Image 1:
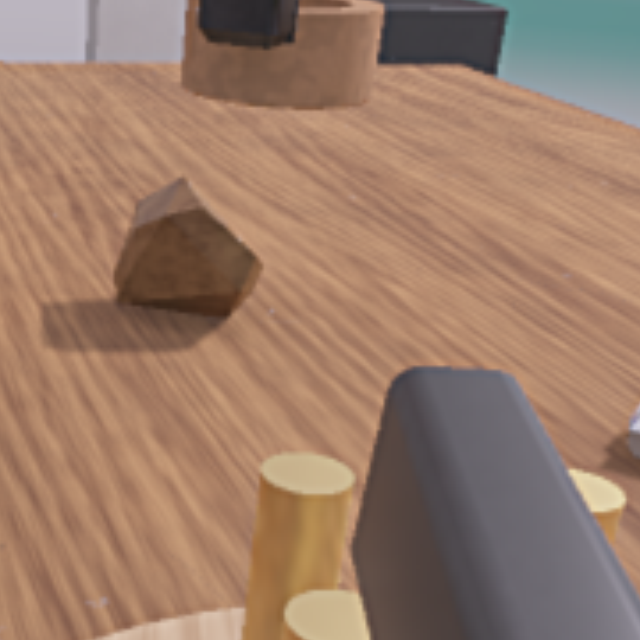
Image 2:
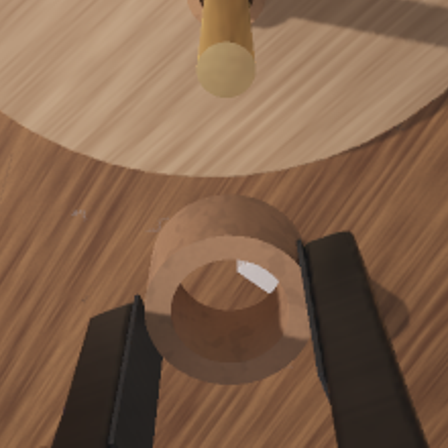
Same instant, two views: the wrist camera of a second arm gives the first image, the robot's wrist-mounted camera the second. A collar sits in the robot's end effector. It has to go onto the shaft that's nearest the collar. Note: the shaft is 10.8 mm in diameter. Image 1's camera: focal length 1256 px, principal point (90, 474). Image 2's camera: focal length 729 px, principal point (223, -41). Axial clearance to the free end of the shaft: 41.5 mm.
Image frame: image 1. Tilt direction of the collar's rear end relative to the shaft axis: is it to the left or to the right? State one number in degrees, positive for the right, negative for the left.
0

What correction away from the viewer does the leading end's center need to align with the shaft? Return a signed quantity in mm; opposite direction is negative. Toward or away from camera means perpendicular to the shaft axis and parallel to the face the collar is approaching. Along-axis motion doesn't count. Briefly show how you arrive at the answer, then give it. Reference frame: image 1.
Image 1: leading end at (274, 91), shaft at (307, 473)
Image 2: leading end at (229, 263), shaft at (226, 70)
Let g be the gap along the axis, d the offset away from image 1's camera, and s the offset to the right in image 1
s ≈ -8.6 mm
In image 1 it looks 39.7 mm out along the axis: 0.9 g + 0.44 d + 0.01 s = 39.7
In image 2 it looks 0.5 mm across the axis (right is positive): -0.81 d - 0.58 s = 0.5
Solving: g = 41.5 mm, d = 5.5 mm
Answer: -5.5

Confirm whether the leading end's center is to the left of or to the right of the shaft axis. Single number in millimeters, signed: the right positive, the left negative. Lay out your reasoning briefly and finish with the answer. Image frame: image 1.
Leading end at (274, 91), shaft at (307, 473)
Gap along the axis ≈ 41.5 mm
Pushed straight on, it lands at (237, 444)
Its miss has a component of 73.5 px to the left
Scale that way ≈ 8.52 px/mm
Offset = 73.5 / 8.52 = 8.6 mm
Answer: -8.6
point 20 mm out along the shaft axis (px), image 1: (330, 309)
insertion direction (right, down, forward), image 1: [-0.04, 0.89, 0.45]
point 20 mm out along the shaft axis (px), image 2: (226, 117)
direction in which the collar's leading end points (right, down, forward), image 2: [0.00, -0.22, 0.98]
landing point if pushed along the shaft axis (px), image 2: (228, 122)

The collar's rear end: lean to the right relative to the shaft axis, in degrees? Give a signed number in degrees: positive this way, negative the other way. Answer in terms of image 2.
0

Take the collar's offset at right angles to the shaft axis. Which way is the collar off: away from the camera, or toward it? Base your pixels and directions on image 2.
away
